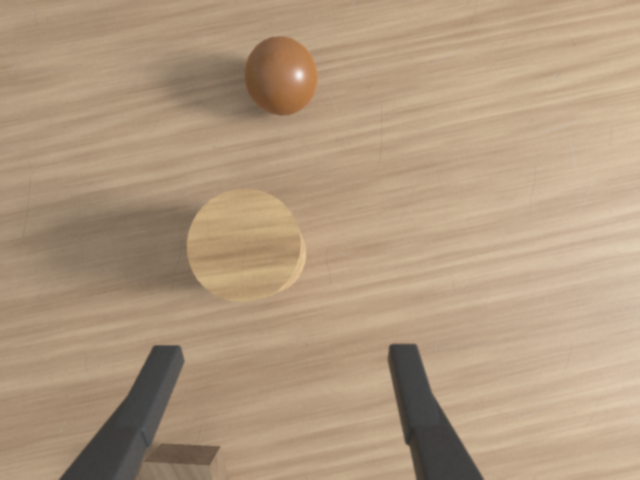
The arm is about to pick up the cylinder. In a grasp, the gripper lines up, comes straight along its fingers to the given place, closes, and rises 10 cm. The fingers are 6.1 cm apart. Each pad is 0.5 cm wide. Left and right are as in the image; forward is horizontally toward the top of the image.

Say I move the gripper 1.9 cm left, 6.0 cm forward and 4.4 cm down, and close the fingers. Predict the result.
The fingers miss it, and close on air.
